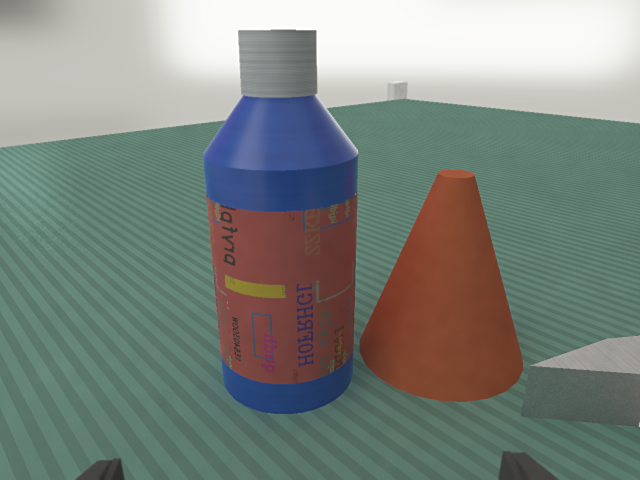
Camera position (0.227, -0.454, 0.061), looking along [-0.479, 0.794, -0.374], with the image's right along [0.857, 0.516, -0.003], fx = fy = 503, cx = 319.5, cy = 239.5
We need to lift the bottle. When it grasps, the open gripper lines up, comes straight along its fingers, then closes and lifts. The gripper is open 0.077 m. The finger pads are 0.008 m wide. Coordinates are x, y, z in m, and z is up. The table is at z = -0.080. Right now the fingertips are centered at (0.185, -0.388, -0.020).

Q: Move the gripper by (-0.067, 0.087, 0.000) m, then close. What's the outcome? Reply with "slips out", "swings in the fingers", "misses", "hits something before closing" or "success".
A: success

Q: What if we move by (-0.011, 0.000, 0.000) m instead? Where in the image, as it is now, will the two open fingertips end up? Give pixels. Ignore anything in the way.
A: (89, 449) and (447, 443)
